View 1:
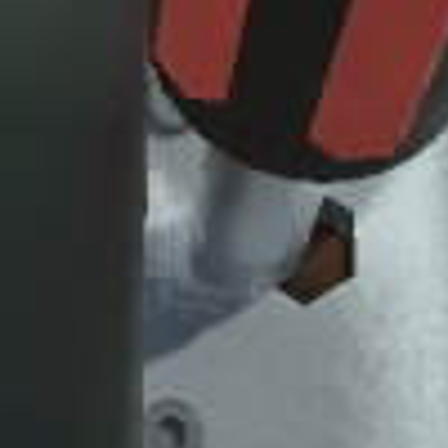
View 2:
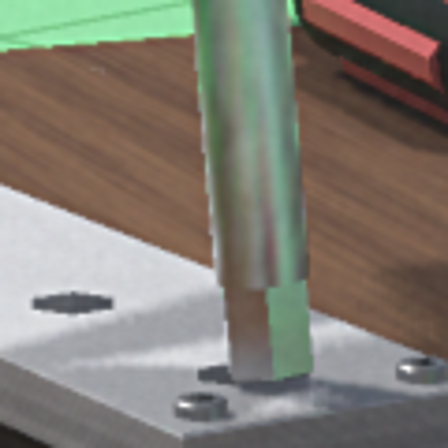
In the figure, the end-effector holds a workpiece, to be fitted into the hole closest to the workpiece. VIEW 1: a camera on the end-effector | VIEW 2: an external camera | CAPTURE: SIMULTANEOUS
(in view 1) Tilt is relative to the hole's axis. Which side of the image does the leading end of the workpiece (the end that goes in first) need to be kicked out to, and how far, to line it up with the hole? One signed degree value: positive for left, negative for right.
-4°
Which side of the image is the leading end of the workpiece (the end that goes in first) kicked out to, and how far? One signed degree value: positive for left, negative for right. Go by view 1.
4°
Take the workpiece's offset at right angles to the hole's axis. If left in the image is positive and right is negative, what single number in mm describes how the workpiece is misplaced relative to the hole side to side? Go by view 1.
+5 mm
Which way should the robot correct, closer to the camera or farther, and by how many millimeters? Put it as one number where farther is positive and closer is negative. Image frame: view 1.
+1 mm
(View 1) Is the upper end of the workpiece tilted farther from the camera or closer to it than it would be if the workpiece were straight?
farther
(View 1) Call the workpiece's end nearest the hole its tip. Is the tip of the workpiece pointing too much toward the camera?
Yes
